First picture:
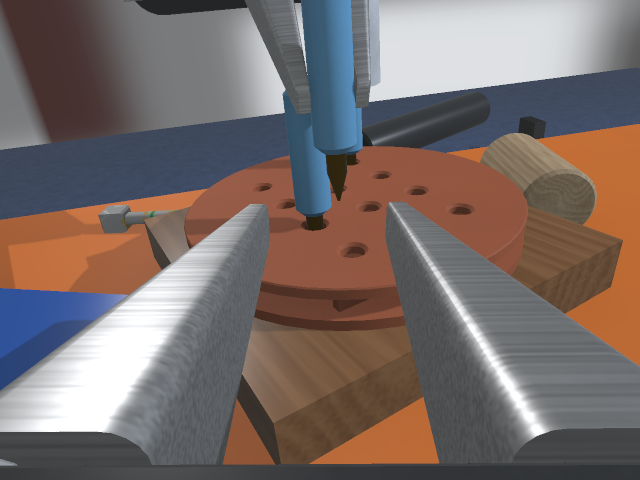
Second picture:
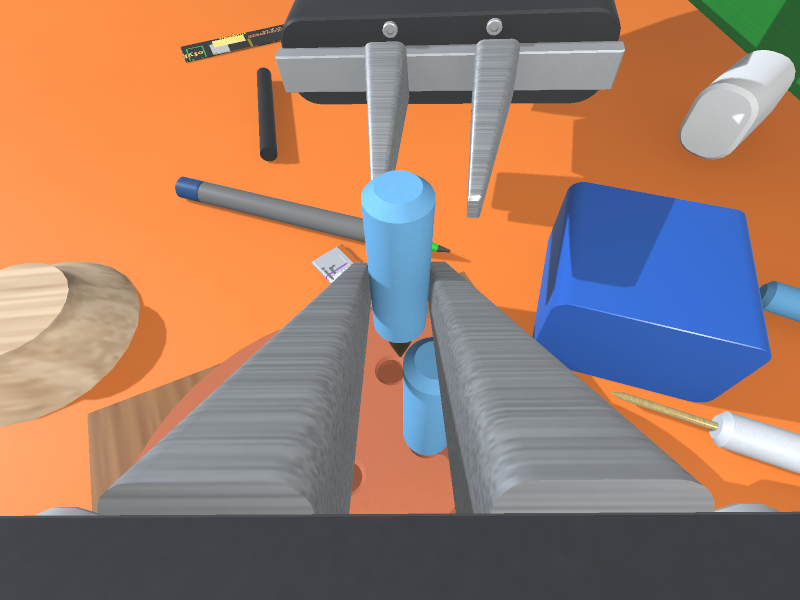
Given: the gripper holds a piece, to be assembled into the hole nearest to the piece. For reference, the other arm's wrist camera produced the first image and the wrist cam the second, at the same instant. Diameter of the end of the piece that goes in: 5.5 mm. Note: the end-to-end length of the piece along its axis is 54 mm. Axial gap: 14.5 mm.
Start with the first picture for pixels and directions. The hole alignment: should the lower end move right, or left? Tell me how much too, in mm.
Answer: right, 3.0 mm
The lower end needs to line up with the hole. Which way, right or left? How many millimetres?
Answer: right, 3.0 mm
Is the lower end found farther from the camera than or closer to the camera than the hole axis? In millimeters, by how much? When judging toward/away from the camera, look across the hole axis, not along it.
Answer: farther, 2.8 mm
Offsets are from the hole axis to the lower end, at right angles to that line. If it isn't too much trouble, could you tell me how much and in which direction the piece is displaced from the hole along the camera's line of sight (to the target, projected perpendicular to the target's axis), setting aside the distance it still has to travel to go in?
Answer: 2.8 mm away from the camera
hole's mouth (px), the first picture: [352, 249]
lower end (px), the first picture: [338, 200]
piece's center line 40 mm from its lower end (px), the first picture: [328, 46]
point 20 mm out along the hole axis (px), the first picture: [348, 185]
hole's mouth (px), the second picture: [391, 369]
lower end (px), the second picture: [400, 355]
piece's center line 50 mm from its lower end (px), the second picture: [398, 205]
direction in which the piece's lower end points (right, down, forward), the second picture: [0.02, 0.58, 0.82]
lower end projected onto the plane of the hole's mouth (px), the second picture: [400, 380]
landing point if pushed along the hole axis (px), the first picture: [341, 245]
